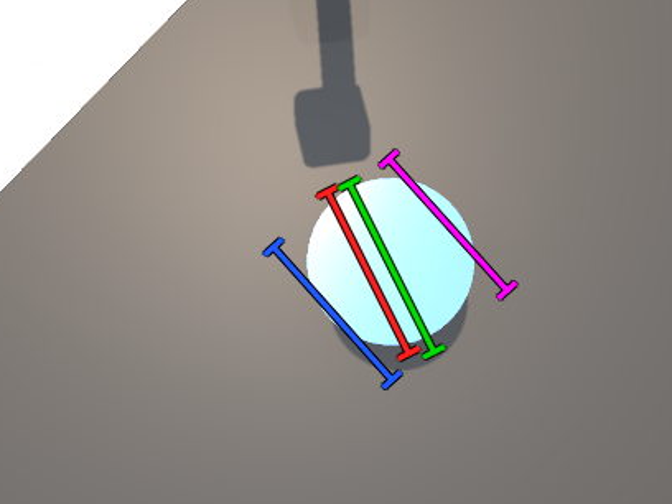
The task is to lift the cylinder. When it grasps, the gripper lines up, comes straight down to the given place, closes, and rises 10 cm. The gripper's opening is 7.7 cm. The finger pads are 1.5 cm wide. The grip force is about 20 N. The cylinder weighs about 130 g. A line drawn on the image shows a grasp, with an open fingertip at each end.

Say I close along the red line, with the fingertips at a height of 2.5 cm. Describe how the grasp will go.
It's held firmly, and lifts cleanly.
